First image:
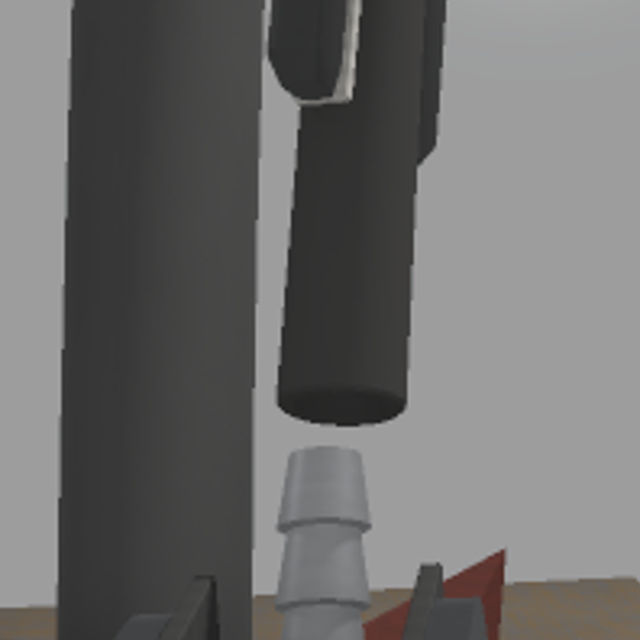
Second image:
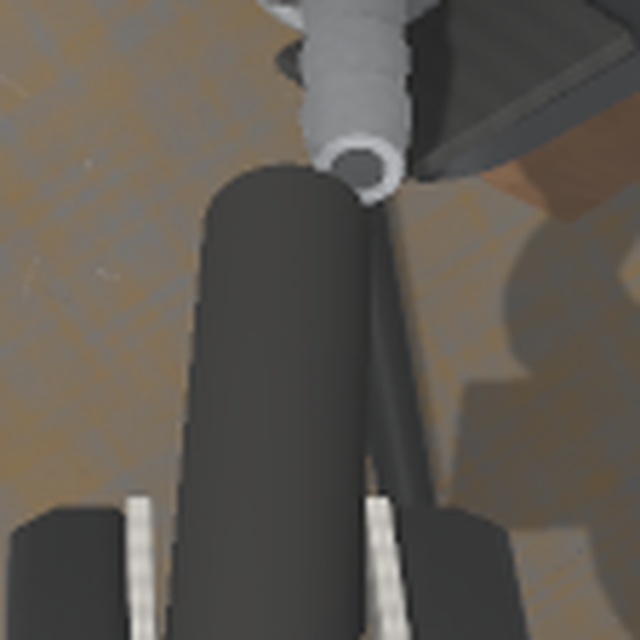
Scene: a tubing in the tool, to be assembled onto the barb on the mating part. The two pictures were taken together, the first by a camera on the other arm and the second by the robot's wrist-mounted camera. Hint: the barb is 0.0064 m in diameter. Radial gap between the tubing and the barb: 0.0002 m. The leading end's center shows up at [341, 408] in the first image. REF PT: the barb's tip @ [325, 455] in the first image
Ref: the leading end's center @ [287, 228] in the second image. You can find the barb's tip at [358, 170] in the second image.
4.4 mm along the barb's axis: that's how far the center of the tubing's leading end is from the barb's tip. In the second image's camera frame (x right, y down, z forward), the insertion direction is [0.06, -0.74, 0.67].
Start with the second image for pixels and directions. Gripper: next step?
Swing the tubing's back end 2° right and 2° away from the camera, pivoting on its leading end. Shift the tubing 3.9 mm right. Then slide it straight on.
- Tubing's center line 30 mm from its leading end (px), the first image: [364, 38]
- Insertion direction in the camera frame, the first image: [0.04, 0.88, -0.48]
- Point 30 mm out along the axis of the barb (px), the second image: [370, 570]
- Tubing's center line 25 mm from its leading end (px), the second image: [268, 553]
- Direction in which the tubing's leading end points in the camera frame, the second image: [0.10, -0.71, 0.69]
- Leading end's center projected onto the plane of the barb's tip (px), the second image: [287, 177]
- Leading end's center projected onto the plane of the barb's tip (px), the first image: [340, 469]
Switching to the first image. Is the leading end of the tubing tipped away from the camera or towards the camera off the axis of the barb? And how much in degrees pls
Towards, 1°
